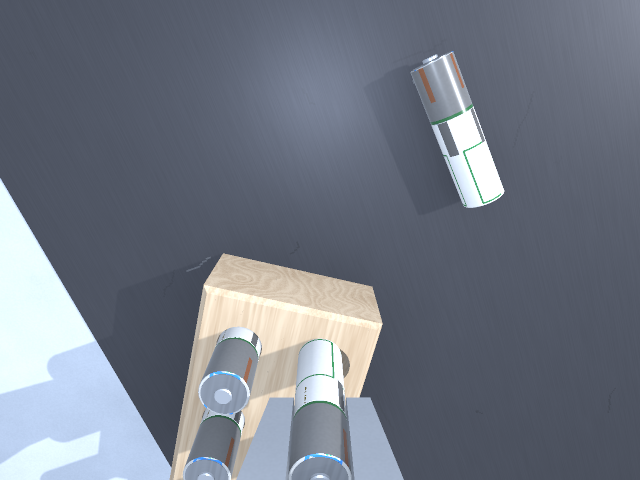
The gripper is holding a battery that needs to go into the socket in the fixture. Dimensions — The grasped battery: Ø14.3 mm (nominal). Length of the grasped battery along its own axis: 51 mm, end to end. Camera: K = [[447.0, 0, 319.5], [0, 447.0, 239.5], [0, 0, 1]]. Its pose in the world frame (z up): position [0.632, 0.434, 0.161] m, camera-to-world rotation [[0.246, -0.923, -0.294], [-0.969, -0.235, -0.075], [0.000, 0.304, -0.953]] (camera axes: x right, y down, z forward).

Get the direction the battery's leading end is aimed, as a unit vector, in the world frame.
[0.00, 0.00, -1.00]

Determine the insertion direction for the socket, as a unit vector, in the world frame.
[0.00, 0.00, -1.00]

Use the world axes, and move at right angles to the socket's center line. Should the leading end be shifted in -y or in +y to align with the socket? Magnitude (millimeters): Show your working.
Move right ≈ 2.4 mm, along [0.26, -0.97, 0.00]
Move away from the camera ≈ 3.4 mm, along [-0.97, -0.26, 0.00]
y: 2.4 × -0.97 + 3.4 × -0.26 = -3.2 mm
Answer: -y, 3.2 mm

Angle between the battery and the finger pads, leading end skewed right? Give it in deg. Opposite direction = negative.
0

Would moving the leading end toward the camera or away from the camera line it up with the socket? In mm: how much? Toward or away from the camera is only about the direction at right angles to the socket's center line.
Away, 3.4 mm

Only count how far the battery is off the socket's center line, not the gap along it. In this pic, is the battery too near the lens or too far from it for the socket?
Too near
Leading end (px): (320, 357)
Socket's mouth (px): (327, 365)
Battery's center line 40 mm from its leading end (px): (320, 447)
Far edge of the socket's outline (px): (327, 384)
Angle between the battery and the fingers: 0°
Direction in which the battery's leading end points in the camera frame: [0.00, -0.30, 0.95]
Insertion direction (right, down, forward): [0.00, -0.30, 0.95]

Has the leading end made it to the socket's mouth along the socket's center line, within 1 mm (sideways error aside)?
Yes
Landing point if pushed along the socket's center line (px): (320, 356)
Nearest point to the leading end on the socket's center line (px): (327, 365)
